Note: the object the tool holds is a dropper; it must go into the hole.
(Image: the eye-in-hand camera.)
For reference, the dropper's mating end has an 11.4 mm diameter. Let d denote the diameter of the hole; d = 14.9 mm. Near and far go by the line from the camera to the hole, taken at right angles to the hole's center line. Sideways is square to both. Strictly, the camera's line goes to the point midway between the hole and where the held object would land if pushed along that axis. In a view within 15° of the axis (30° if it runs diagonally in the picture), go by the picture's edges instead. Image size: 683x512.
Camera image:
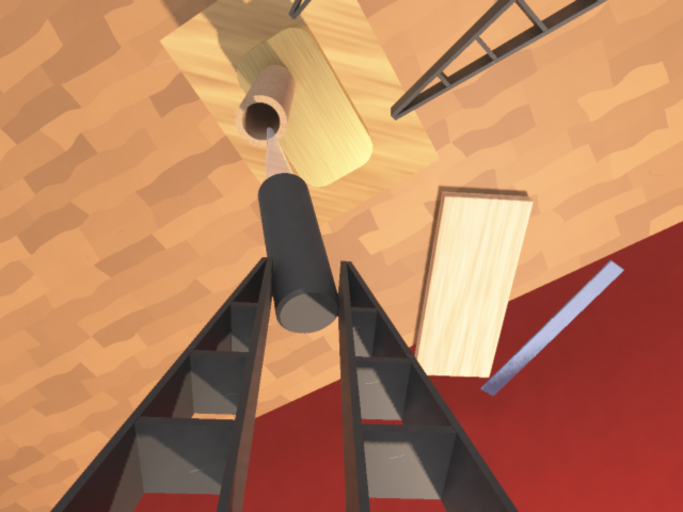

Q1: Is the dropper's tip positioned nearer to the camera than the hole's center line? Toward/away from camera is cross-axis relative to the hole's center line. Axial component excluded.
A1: no
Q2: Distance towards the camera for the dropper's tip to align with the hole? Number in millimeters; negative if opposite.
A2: 1.8
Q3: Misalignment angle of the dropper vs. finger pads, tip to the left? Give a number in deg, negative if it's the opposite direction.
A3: 11
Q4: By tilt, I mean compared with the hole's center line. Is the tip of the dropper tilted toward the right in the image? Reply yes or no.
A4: no
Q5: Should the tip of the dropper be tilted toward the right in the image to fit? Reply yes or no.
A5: yes
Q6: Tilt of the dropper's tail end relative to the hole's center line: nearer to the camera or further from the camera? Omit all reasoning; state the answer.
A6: further
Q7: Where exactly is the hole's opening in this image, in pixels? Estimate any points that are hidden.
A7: (261, 121)
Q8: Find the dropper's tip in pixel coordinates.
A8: (269, 130)
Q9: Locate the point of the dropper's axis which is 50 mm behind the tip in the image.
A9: (285, 202)
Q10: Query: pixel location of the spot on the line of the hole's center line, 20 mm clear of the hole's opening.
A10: (255, 135)
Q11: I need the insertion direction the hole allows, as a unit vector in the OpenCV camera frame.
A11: [-0.03, -0.46, 0.89]
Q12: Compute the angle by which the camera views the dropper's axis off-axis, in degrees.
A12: 28°
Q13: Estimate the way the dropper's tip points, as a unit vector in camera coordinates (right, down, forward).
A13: [-0.20, -0.64, 0.74]
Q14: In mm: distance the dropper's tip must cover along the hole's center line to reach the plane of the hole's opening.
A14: Can't tell exactly from nearly end-on: probably 0 to 16 mm. A look from the side would settle it.
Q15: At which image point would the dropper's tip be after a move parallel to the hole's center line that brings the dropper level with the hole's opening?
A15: (269, 129)
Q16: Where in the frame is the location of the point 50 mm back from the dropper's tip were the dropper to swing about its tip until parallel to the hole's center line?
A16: (256, 171)
